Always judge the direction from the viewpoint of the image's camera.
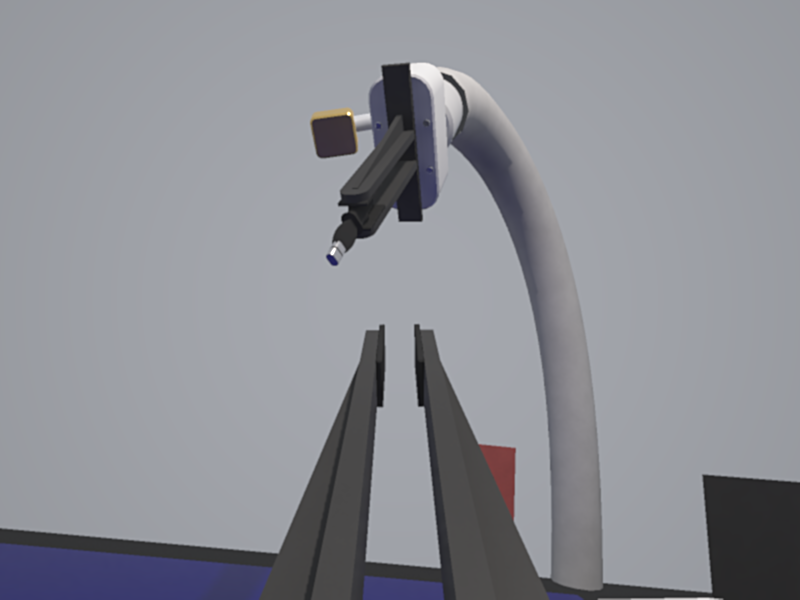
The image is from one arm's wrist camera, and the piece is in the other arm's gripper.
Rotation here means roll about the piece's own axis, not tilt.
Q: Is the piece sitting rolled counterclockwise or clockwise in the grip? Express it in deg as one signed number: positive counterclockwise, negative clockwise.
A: 23
